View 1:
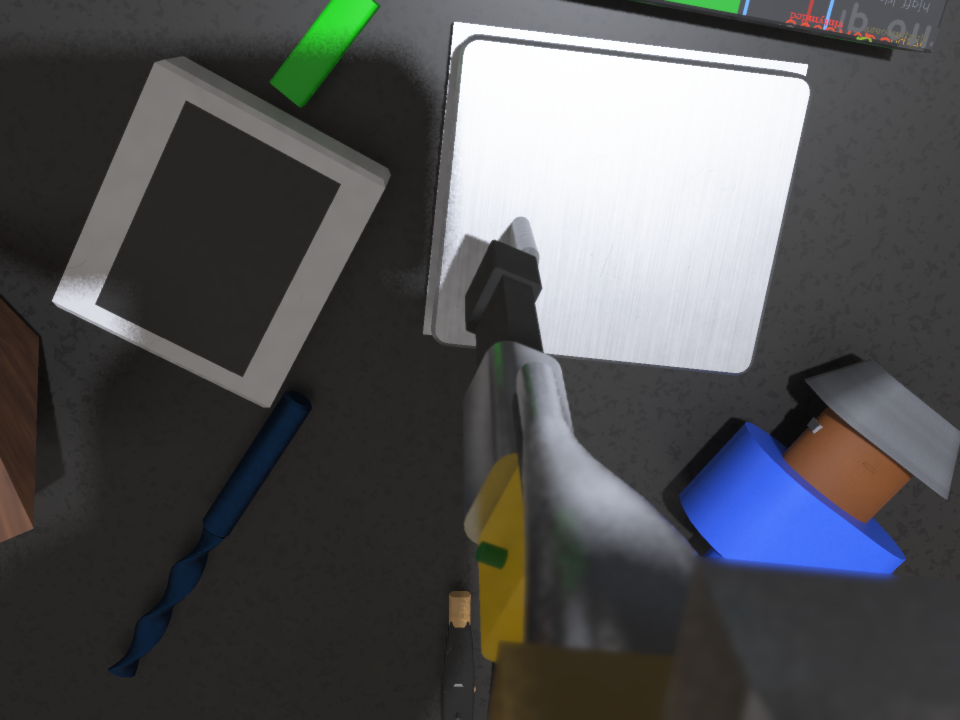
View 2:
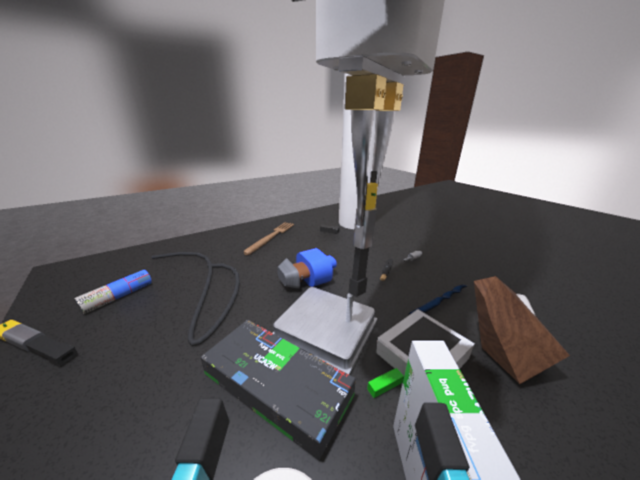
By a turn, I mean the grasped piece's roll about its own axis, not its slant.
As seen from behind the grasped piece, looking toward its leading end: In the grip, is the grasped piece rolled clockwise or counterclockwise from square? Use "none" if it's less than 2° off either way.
clockwise
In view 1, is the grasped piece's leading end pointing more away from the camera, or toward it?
away
